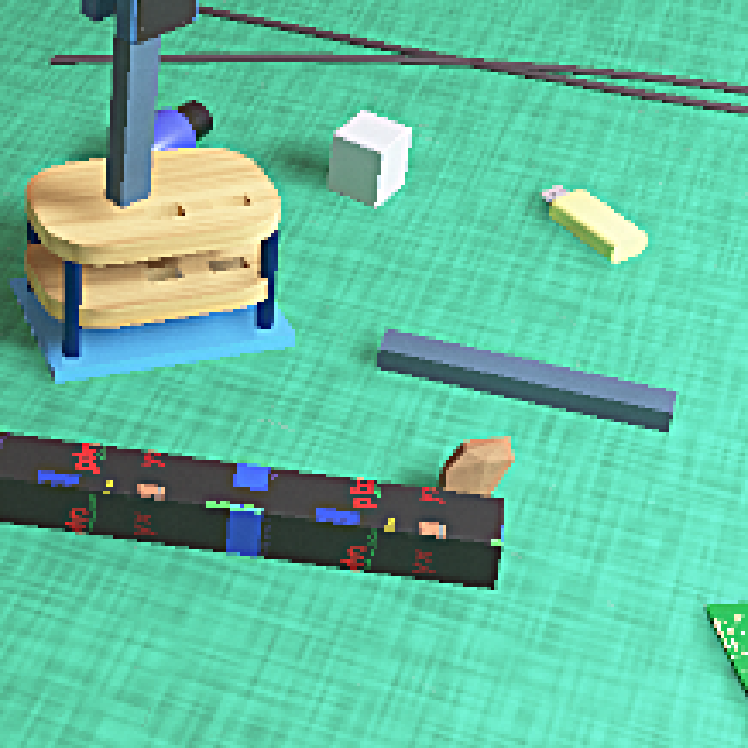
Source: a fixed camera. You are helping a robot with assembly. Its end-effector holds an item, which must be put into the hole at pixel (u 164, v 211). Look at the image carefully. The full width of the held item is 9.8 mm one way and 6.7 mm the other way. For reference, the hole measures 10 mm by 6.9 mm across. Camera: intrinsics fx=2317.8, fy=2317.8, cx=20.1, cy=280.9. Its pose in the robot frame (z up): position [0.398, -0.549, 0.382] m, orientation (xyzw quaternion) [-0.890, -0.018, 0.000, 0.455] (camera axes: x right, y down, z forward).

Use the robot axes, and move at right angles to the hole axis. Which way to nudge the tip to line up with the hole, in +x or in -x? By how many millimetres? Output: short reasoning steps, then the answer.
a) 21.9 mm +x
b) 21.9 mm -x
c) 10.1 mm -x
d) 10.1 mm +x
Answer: Move right ≈ 10.0 mm, along [1.00, -0.03, 0.02]
Move away from the camera ≈ 2.8 mm, along [0.03, 1.00, -0.07]
x: 10.0 × 1.0 + 2.8 × 0.03 = 10.1 mm
Final answer: d
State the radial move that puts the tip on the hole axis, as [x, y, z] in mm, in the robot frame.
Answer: [10.0, 2.5, 0.0]
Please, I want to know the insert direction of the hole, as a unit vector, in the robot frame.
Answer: [0.02, -0.07, -1.00]
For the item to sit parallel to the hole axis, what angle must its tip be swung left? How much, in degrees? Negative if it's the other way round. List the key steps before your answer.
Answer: Tip at x=127, y=196
30 mm back along its center line: x=133, y=99
If it were straight, that would be at x=129, y=94
The difference has a component of 3.9 px right
At about 3.92 px/mm, that's 3.9 / 3.92 = 1.0 mm
Its tail end leans asin(1.0 / 30) = 2° that way, so its tip points left
Final answer: -2
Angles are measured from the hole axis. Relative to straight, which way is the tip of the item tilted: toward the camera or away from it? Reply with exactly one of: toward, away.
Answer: away
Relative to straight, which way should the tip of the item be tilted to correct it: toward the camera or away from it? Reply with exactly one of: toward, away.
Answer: toward
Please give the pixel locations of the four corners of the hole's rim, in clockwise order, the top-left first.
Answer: x=142, y=207, x=178, y=202, x=187, y=215, x=150, y=220
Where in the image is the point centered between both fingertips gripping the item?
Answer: x=138, y=16
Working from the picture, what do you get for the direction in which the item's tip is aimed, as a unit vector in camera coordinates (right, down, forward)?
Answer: [-0.03, 0.80, 0.59]
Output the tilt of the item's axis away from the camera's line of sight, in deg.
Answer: 56
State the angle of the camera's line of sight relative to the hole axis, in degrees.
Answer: 60
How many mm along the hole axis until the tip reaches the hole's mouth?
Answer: 5.7 mm
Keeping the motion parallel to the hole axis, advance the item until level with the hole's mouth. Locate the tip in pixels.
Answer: x=127, y=215
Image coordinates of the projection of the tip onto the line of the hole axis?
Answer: x=165, y=192
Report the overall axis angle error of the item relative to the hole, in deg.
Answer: 5
